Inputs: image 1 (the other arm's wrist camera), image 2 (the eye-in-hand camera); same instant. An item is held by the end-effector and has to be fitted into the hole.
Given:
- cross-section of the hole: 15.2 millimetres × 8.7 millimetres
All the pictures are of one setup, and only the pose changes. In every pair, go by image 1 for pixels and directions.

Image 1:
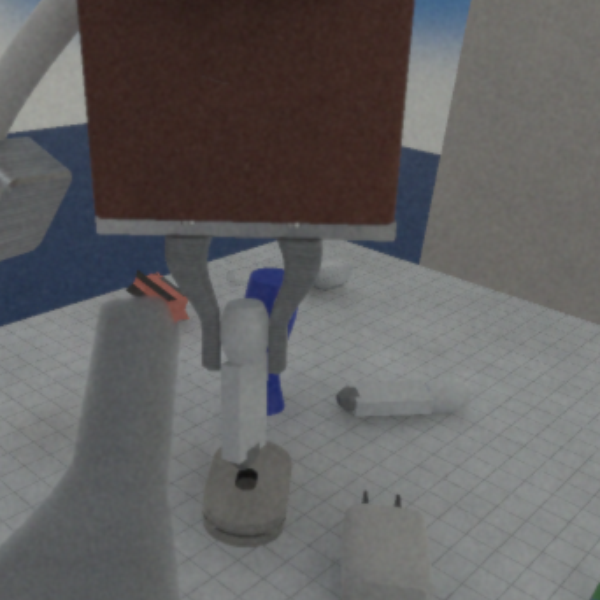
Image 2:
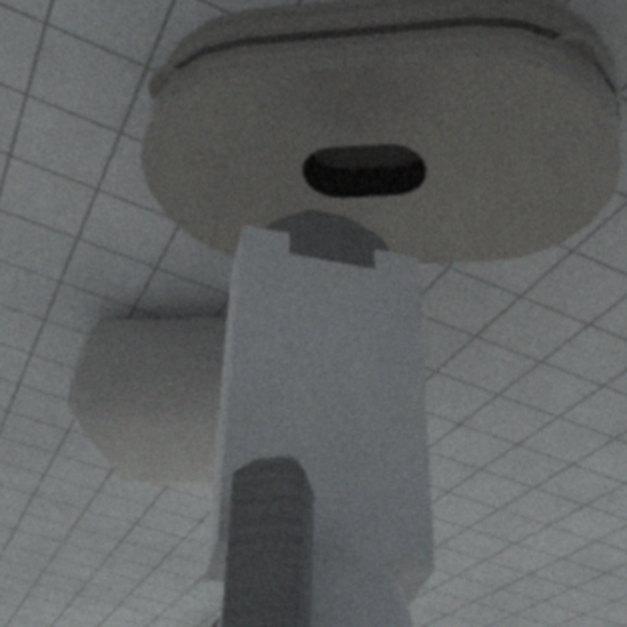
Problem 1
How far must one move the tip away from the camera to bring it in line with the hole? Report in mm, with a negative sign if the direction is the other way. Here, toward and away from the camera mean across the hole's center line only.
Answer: 3.4

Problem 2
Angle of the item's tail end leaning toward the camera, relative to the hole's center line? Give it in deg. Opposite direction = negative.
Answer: -7

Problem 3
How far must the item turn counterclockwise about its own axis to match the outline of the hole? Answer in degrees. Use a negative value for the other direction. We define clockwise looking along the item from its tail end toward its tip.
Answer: 25

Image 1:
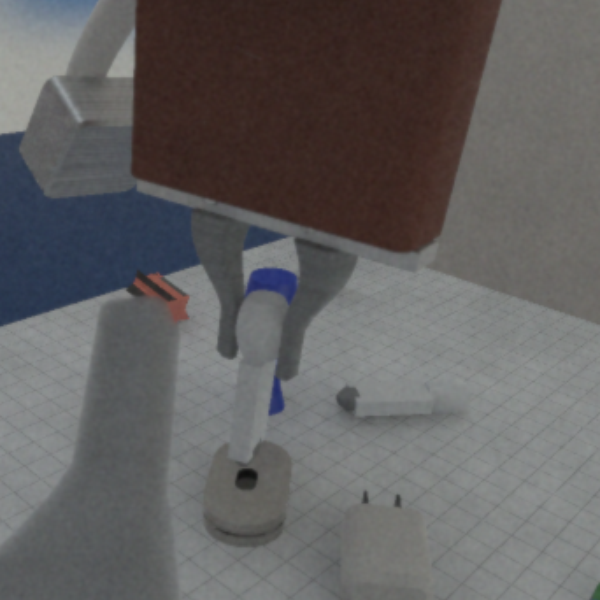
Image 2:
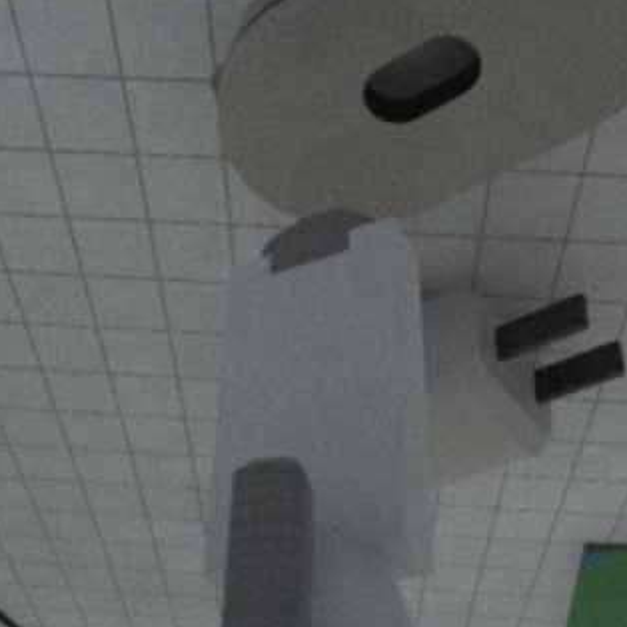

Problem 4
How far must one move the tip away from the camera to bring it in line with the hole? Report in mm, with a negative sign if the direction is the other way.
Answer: 12.6

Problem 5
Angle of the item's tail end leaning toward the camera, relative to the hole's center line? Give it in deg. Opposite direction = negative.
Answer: -2

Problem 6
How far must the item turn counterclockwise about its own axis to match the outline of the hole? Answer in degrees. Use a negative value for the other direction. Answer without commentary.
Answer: 12

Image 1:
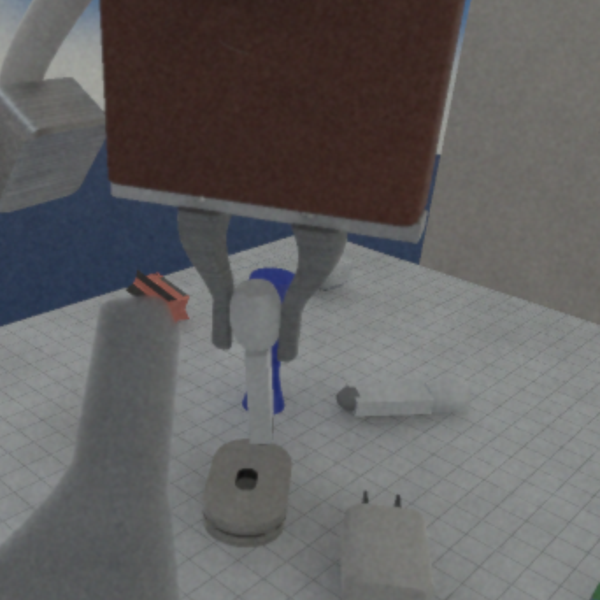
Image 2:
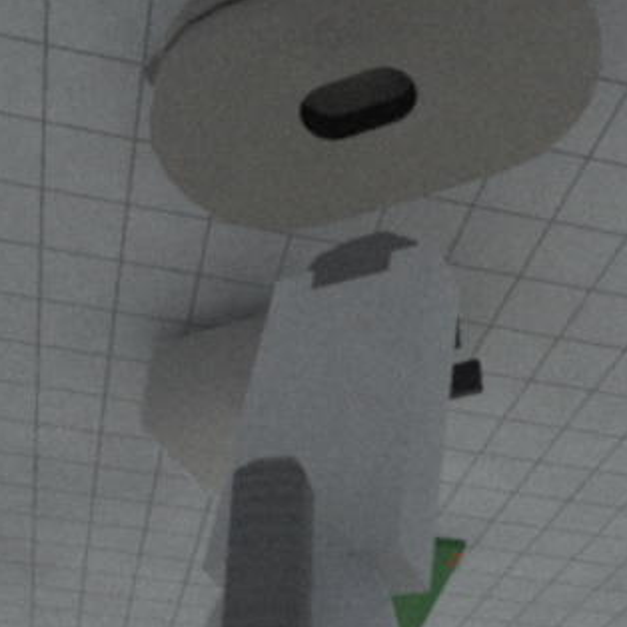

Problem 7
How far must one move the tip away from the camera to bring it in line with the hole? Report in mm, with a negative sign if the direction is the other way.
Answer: 0.5

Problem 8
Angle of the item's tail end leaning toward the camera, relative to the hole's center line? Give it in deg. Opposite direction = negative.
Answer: 6

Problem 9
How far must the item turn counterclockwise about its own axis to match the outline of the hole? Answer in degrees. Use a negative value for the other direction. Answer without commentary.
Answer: -3

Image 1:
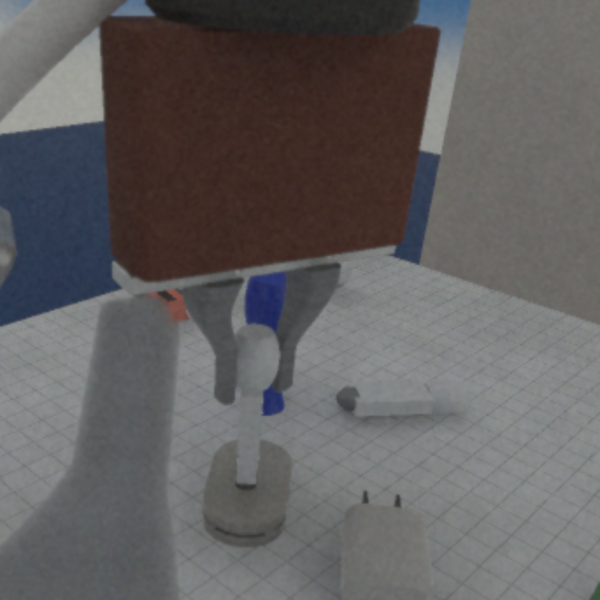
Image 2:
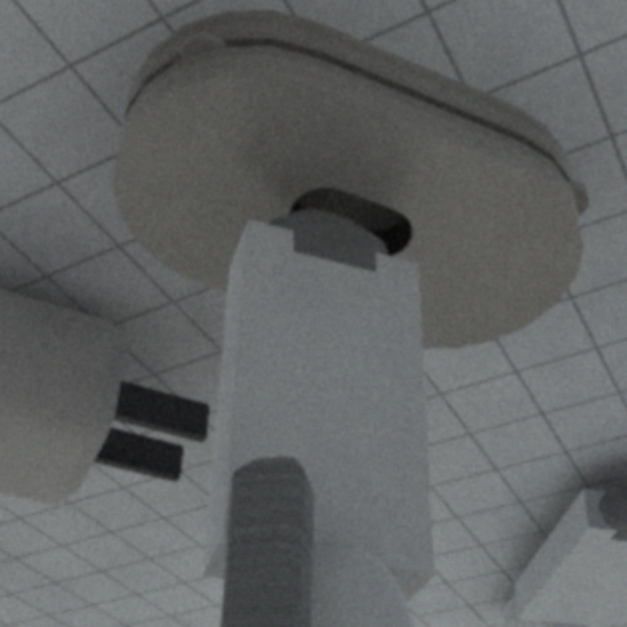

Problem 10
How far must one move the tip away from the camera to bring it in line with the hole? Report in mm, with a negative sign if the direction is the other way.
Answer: 3.5

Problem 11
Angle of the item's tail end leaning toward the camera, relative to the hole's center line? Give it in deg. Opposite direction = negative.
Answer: 0

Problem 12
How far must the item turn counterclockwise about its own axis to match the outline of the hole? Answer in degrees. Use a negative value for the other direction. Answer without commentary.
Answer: -6

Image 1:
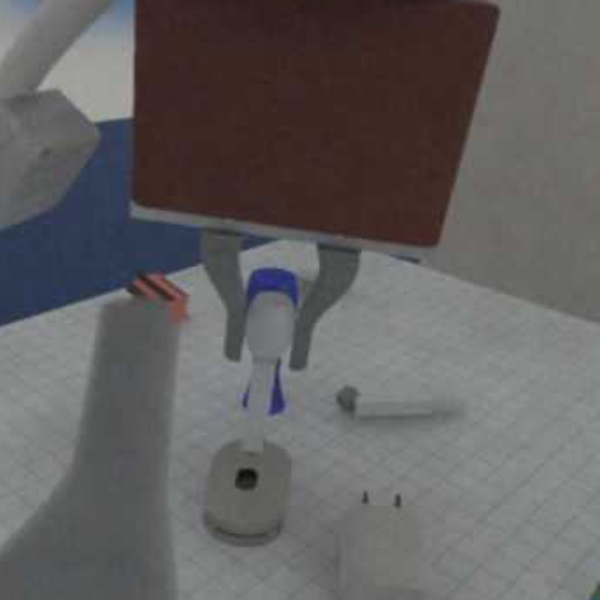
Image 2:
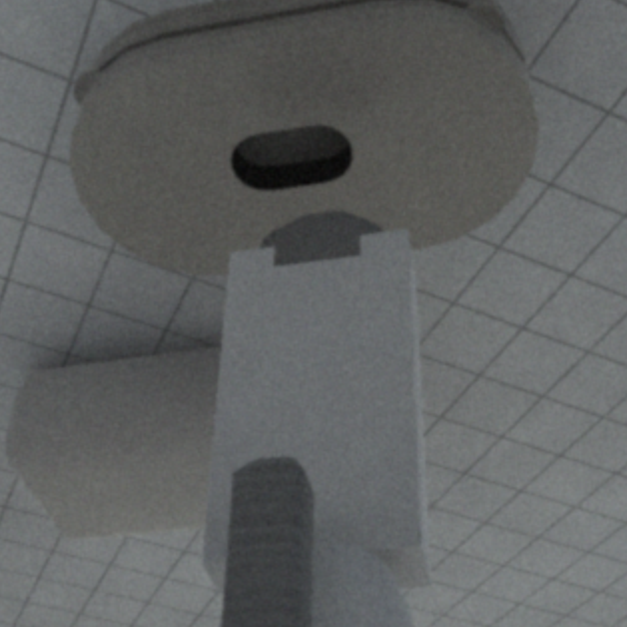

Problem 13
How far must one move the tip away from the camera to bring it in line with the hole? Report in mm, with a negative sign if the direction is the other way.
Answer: -3.9

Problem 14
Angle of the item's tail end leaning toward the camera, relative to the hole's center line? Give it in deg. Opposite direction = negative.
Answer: 1

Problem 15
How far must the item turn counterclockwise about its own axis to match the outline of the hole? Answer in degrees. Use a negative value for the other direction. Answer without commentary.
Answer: 0

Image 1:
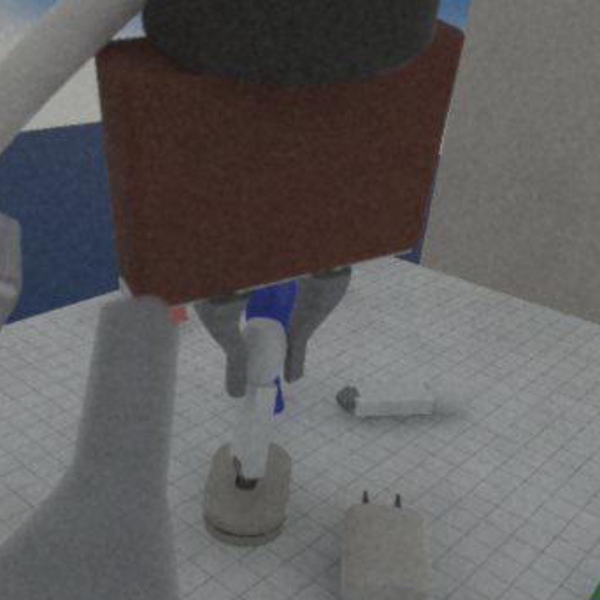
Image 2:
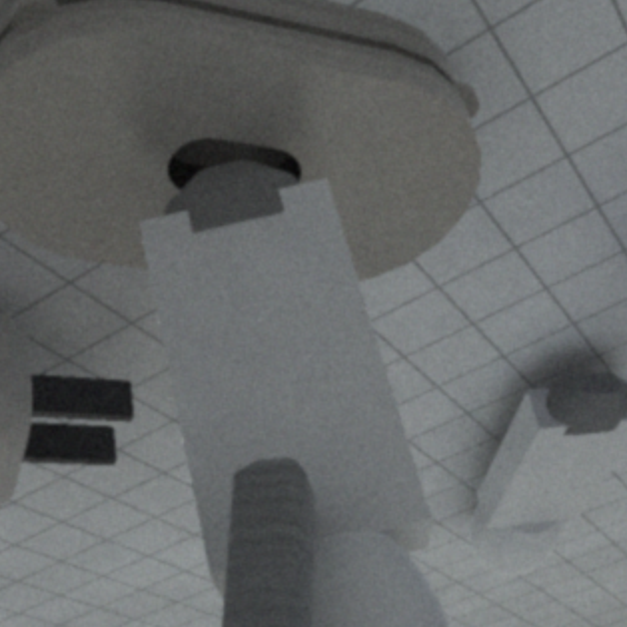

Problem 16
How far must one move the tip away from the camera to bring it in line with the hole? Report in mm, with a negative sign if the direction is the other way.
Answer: 1.4

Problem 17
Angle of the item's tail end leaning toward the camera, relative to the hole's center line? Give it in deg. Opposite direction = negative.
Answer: -5

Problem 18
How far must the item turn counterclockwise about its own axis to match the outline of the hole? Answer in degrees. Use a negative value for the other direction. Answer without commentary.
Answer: -26
